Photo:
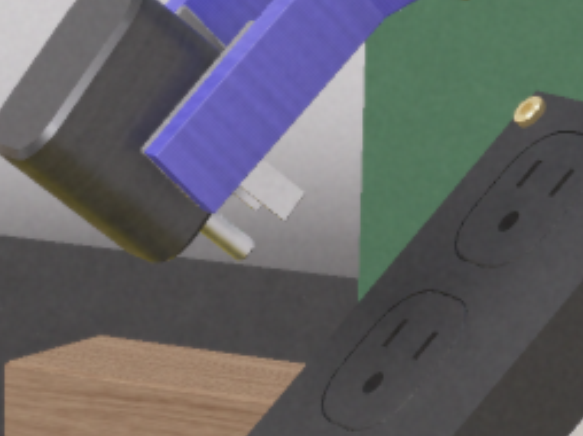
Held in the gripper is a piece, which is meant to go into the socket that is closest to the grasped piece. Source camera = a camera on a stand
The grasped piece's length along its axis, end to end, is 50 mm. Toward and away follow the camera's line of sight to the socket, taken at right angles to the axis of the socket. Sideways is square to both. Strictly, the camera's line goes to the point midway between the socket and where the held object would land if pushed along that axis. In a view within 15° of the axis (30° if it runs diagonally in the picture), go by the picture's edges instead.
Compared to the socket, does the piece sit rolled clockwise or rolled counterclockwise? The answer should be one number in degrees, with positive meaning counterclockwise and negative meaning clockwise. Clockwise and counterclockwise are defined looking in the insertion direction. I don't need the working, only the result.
0

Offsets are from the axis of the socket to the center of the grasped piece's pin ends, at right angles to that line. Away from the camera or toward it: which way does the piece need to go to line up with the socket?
away

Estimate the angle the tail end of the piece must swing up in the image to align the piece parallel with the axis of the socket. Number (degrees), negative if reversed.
+6
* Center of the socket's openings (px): x=392, y=359
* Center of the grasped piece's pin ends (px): x=264, y=225
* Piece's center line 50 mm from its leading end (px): x=61, y=65
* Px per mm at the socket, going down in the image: 5.2
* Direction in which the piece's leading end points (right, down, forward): [0.73, 0.50, 0.46]
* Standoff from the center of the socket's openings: 39.7 mm
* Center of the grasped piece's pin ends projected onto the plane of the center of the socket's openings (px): x=399, y=359
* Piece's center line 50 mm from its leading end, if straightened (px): x=81, y=42
